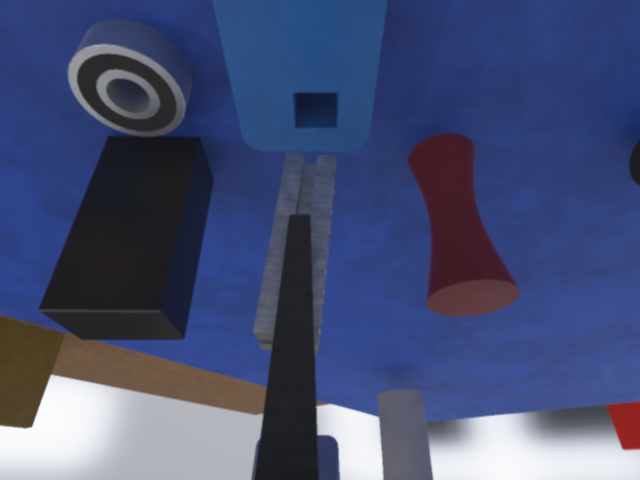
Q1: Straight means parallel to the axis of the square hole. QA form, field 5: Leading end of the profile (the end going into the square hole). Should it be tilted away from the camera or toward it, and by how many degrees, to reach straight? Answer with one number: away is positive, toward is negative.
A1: 3°
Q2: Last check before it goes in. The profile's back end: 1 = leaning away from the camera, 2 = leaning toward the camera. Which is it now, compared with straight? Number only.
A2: 1
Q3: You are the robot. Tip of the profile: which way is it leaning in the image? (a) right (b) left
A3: a
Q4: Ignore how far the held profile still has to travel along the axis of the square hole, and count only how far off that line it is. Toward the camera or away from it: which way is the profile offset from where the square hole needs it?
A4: Toward
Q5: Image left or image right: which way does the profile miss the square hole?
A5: Image left
